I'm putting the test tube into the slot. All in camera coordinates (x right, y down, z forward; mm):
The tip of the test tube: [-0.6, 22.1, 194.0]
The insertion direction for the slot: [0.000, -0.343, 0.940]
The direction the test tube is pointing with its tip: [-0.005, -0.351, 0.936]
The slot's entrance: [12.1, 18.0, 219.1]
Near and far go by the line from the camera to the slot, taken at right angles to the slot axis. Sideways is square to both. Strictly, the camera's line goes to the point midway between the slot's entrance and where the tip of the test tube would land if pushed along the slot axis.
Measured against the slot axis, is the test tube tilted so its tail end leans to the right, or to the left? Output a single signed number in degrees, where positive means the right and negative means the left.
0

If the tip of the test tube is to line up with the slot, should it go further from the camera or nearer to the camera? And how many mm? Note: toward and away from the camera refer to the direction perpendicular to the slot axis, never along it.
further, 5.5 mm

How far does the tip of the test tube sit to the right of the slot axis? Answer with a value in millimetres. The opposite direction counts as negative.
-12.3
